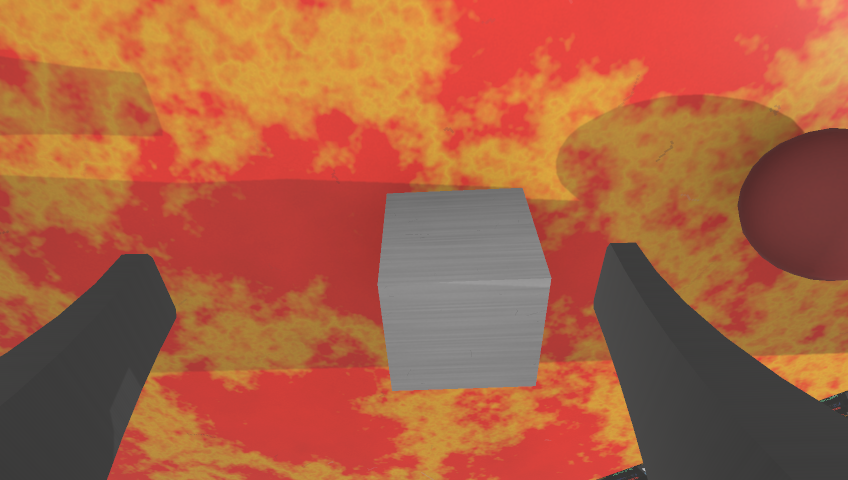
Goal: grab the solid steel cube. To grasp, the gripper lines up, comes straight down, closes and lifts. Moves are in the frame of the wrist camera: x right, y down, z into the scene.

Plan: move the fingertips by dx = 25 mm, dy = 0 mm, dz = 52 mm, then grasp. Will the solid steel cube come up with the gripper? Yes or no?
Yes

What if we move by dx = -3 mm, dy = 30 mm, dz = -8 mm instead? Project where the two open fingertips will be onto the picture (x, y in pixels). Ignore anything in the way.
(124, 443) and (597, 434)

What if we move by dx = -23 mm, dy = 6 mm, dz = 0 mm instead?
(55, 312) and (489, 302)

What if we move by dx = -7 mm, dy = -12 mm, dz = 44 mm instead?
(218, 230) and (523, 223)

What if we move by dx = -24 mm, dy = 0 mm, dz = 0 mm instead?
(51, 284) and (485, 274)

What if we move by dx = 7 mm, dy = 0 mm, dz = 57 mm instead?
(277, 268) and (557, 262)

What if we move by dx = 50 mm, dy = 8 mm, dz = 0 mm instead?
(402, 320) and (839, 311)
